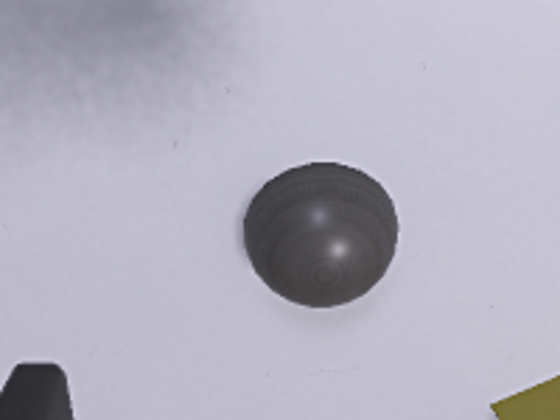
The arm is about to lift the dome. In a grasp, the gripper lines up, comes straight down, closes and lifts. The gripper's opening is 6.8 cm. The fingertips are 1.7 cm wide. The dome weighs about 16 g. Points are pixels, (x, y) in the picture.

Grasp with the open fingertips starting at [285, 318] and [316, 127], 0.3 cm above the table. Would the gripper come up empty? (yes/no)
no
